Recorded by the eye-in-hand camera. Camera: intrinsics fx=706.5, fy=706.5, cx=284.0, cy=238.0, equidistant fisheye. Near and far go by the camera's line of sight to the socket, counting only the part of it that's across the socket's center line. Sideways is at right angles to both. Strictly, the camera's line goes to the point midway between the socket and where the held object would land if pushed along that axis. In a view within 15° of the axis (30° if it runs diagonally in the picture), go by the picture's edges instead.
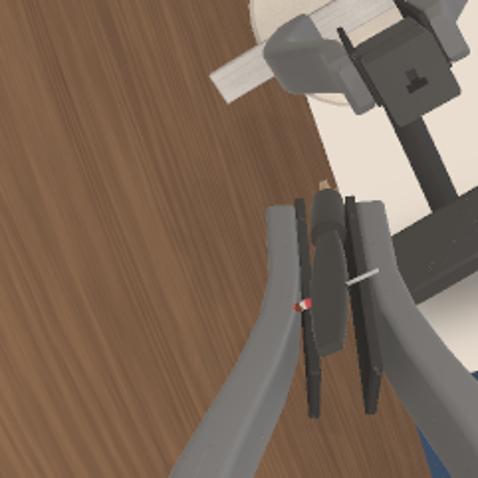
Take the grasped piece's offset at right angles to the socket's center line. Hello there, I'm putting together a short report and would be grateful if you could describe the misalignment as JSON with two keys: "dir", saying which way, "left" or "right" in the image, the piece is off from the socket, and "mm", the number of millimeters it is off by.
{"dir": "left", "mm": 25.4}
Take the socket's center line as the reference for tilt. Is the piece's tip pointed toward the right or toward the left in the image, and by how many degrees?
Toward the right, 3°
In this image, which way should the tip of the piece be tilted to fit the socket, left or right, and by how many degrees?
Left, 3 degrees
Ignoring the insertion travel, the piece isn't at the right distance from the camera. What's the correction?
Bring it closer to the camera.
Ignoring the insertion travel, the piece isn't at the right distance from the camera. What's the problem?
It's too far from the camera.
